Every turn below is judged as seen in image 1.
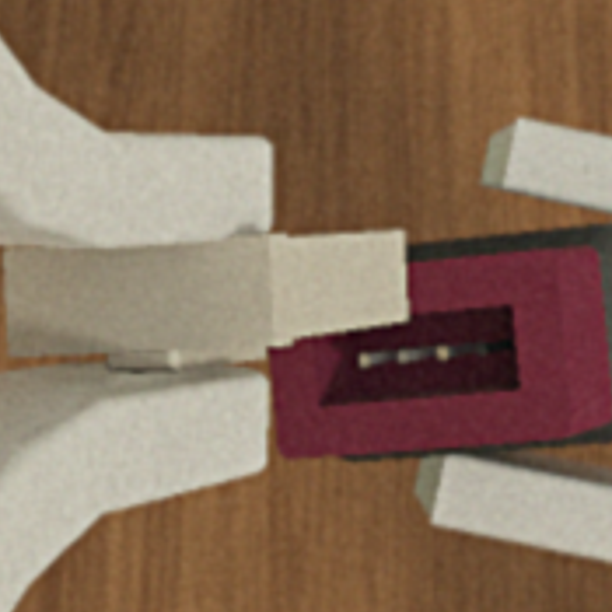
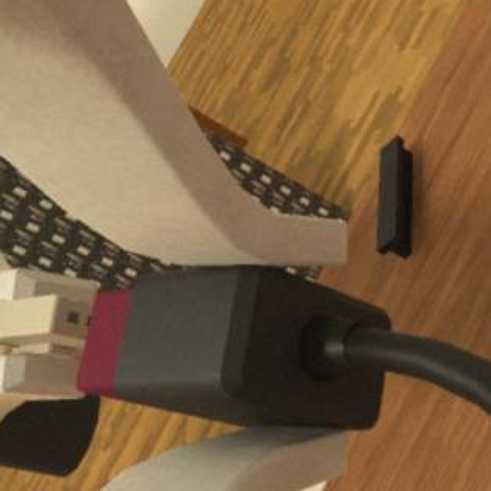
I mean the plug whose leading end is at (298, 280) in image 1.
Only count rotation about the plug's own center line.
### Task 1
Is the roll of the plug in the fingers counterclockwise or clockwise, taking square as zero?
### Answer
Counterclockwise
